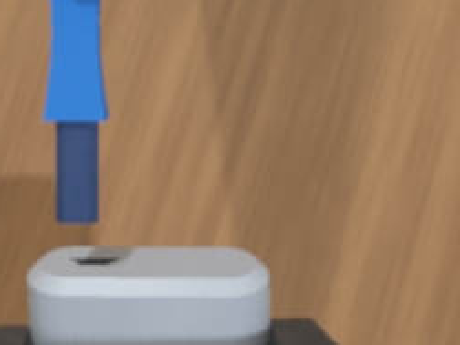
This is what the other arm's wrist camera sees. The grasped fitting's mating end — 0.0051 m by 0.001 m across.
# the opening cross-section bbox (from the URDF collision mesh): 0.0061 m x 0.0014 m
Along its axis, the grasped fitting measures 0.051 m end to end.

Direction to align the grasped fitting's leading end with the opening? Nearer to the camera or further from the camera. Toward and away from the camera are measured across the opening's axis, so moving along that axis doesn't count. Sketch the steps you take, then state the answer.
Tip at [76, 222], opening at [94, 261]
Gap along the axis ≈ 8.2 mm
Pushed straight in, it lands at [79, 288]
Its miss has a component of 25.7 px nearer to the camera
Scale that way ≈ 4.04 px/mm
Offset = 25.7 / 4.04 = 6.4 mm
Final answer: Further

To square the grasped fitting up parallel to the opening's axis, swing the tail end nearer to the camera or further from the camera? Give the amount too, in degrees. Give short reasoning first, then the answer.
If it were straight, the grasped fitting would be seen about 65° from end-on
It's seen about 75° from end-on
Its tail end leans 75 - 65 = 10° further from the camera, so its tip points nearer to the camera
Final answer: Nearer, 10°

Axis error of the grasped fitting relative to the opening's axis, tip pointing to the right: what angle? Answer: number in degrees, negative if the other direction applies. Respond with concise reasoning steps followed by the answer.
Tip at [76, 222]
20 mm back along its center line: [76, 51]
If it were straight, that would be at [70, 57]
The difference has a component of 5.7 px to the right
At about 8.67 px/mm, that's 5.7 / 8.67 = 0.7 mm
Its tail end leans asin(0.7 / 20) = 2° that way, so its tip points to the left
Final answer: -2

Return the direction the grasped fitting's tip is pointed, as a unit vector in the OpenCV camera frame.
[0.01, 1.00, -0.03]
